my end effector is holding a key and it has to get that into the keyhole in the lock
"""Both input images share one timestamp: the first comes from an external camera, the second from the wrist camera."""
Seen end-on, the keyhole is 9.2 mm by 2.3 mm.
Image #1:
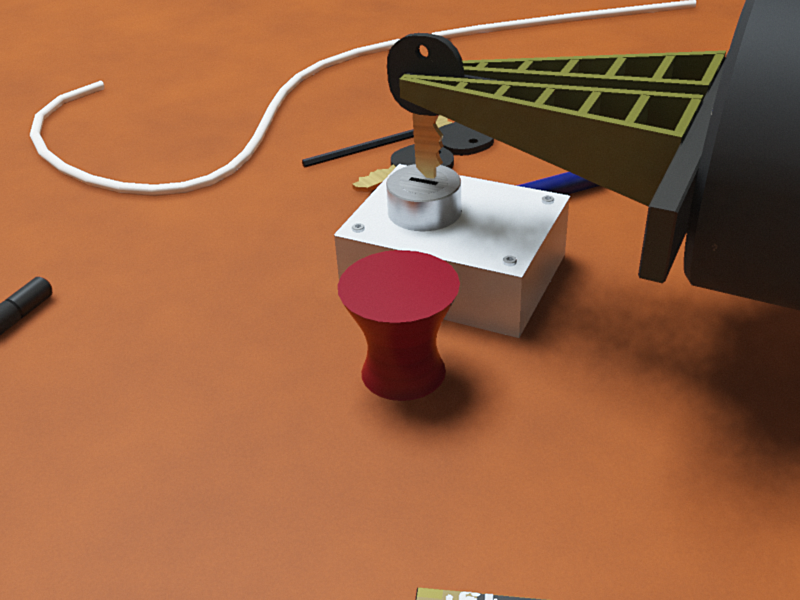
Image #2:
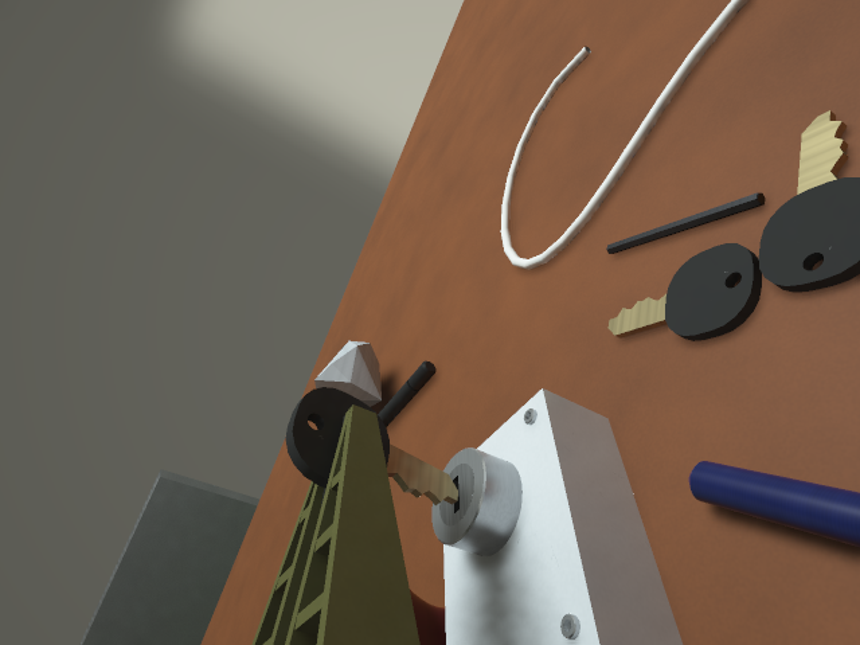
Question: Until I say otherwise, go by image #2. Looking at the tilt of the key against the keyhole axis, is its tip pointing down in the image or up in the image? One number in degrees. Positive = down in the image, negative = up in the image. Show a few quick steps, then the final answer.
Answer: Tip at [455, 497]
30 mm back along its center line: [347, 442]
If it were straight, that would be at [339, 457]
The difference has a component of 16.1 px up in the image
At about 4.78 px/mm, that's 16.1 / 4.78 = 3.4 mm
Its tail end leans asin(3.4 / 30) = 7° that way, so its tip points down in the image
Answer: 7
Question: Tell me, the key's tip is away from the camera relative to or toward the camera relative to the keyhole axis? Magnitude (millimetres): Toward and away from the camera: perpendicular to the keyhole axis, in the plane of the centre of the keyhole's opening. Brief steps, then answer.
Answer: Image #2: tip at [455, 497], keyhole at [456, 494]
Image #1: tip at [431, 176], keyhole at [423, 181]
Let g be the gap along the axis, d the offset away from image #2's camera, and s the offset downward in image #2
s ≈ 0.9 mm
In image #2 it looks 0.0 mm out along the axis: 0.88 g + 0.48 d = 0.0
In image #1 it looks 2.4 mm across the axis (right is positive): -0.89 d + 0.46 s = 2.4
Solving: g = 1.2 mm, d = -2.2 mm
Answer: toward, 2.2 mm
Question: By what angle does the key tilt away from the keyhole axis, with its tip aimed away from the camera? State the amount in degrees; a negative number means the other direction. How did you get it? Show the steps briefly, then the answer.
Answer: If it were straight, the key would be seen about 61° from end-on
It's seen about 60° from end-on
Its tail end leans 61 - 60 = 1° toward the camera, so its tip points away from the camera
Answer: 1
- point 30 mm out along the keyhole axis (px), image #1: [420, 89]
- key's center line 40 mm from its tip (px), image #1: [423, 46]
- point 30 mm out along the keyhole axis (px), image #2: [343, 454]
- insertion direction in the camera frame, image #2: [0.85, 0.40, 0.34]
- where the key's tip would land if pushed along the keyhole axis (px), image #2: [459, 499]
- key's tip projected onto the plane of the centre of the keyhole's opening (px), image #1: [431, 180]
